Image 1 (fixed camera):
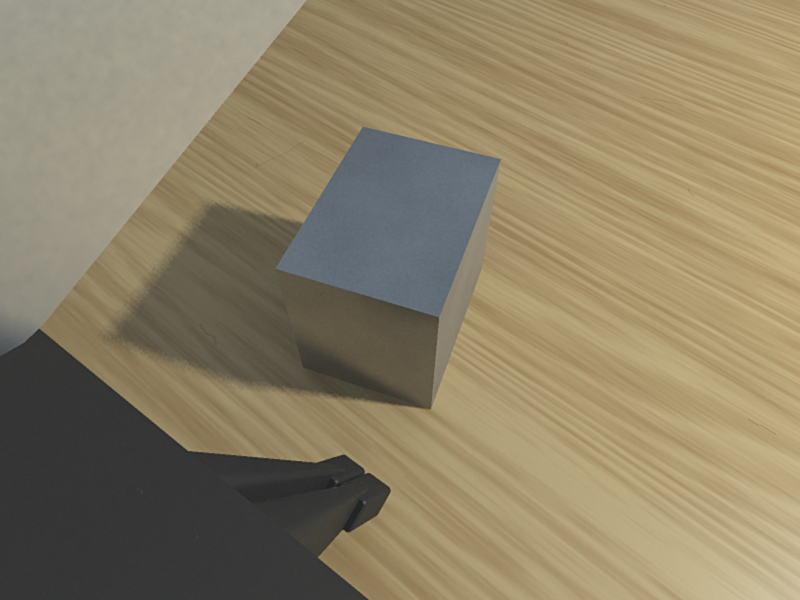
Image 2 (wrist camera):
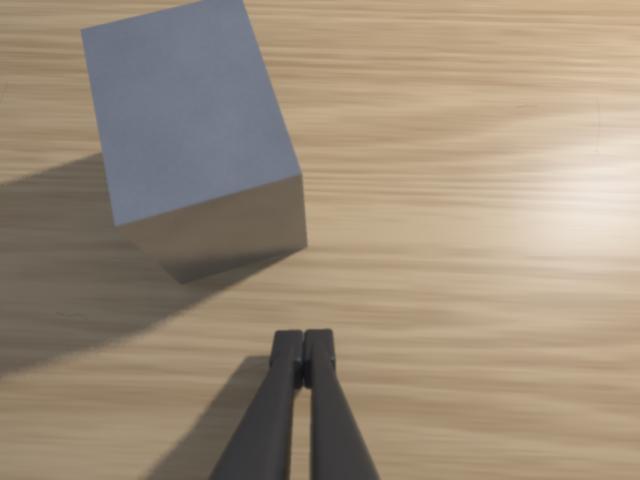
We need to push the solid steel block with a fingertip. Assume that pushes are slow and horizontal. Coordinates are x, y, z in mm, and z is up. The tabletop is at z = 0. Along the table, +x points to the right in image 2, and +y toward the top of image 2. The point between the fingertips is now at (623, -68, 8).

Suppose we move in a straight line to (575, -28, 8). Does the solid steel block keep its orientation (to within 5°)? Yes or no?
No

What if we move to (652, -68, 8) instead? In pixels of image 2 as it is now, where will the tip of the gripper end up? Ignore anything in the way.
(397, 343)

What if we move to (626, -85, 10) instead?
(313, 401)
